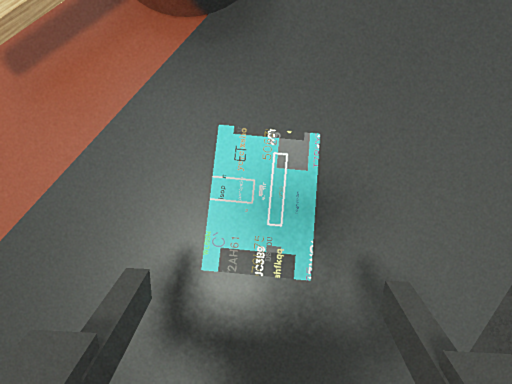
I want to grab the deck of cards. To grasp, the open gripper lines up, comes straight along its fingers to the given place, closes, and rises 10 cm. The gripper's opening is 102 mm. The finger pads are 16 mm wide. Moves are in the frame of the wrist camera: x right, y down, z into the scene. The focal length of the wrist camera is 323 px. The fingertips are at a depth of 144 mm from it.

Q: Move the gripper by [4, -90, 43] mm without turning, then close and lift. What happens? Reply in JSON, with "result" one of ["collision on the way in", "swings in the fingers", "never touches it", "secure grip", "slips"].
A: {"result": "never touches it"}
